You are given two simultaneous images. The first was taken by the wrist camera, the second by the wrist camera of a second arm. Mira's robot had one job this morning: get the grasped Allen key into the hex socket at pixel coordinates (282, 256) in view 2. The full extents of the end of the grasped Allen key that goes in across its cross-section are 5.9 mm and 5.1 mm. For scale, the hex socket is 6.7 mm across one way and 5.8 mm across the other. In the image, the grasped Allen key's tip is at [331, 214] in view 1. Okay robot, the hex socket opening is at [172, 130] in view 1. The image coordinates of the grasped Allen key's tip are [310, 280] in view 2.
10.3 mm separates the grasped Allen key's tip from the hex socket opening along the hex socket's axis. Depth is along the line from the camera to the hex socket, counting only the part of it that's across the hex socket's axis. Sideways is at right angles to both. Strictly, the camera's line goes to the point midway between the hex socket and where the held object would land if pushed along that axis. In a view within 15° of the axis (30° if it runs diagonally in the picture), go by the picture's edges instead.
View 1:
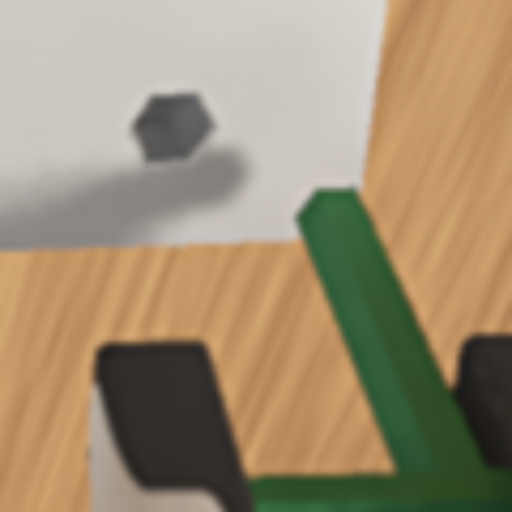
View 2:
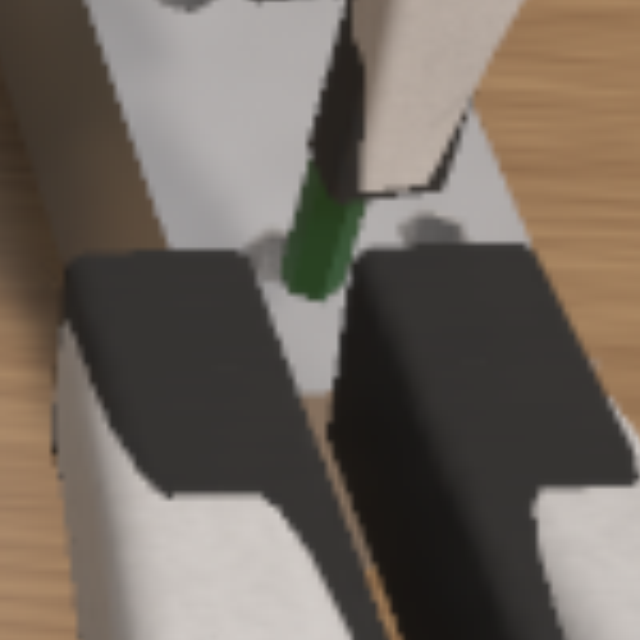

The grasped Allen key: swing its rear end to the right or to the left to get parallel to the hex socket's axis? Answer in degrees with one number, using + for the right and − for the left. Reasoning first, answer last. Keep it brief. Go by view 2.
Tip at [310, 280]
10 mm back along its center line: [330, 209]
If it were straight, that would be at [332, 213]
The difference has a component of 2.6 px to the left
At about 11.57 px/mm, that's 2.6 / 11.57 = 0.2 mm
Its rear end leans asin(0.2 / 10) = 1° that way, so its tip points to the right
=> 1
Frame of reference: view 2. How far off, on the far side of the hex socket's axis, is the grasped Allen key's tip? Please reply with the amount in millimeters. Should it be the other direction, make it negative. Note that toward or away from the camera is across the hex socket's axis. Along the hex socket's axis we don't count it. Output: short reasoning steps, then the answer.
View 2: tip at [310, 280], hex socket at [282, 256]
View 1: tip at [331, 214], hex socket at [172, 130]
Let g be the gap along the axis, d the offset away from view 2's camera, and s the offset to the right in view 2
s ≈ 3.1 mm
In view 2 it looks -1.4 mm out along the axis: 0.63 g + 0.78 d - 0.01 s = -1.4
In view 1 it looks 10.5 mm out along the axis: 0.49 g - 0.71 d - 0.51 s = 10.5
Solving: g = 10.2 mm, d = -10.0 mm
=> -10.0
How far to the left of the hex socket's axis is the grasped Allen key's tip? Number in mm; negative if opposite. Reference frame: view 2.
-3.1
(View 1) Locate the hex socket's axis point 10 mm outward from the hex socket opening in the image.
[197, 190]
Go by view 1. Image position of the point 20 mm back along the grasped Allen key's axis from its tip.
[393, 359]
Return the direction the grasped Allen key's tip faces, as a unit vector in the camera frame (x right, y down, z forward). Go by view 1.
[-0.02, -0.54, 0.84]
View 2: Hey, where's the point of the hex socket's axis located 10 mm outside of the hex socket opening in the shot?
[301, 191]
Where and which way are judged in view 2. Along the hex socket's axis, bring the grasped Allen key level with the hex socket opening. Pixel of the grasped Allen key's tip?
[289, 346]
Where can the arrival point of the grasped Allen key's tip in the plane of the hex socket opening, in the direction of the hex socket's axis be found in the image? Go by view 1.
[298, 151]
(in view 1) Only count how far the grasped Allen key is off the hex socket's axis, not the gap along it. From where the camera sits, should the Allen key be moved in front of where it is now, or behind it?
in front
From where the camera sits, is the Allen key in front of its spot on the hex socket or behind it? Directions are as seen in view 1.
behind
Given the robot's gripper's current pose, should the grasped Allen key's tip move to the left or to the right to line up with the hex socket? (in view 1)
left
